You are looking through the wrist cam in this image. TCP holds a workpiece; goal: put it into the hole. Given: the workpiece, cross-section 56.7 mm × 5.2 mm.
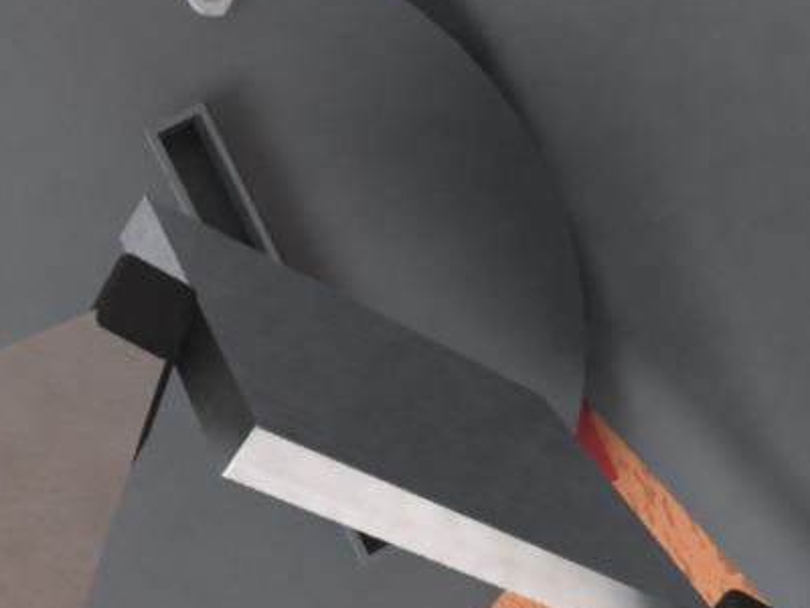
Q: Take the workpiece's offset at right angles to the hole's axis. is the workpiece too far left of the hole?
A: no
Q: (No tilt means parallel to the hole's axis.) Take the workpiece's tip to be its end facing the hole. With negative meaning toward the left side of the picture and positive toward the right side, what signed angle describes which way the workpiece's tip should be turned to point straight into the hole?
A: +10.1°
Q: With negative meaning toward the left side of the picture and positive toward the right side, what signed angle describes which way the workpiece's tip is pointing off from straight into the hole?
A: -10.1°
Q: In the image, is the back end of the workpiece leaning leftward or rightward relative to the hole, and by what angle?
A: Rightward, 10.1°
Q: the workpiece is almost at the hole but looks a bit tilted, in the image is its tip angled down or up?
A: its tip is angled up.
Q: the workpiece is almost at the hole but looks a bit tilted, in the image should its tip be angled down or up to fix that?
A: its tip should be angled down.
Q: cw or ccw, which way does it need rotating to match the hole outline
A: cw
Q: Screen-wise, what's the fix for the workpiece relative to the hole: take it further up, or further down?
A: Take it further down on the screen.
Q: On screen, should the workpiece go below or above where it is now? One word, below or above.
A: below
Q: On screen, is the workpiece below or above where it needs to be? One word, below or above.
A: above
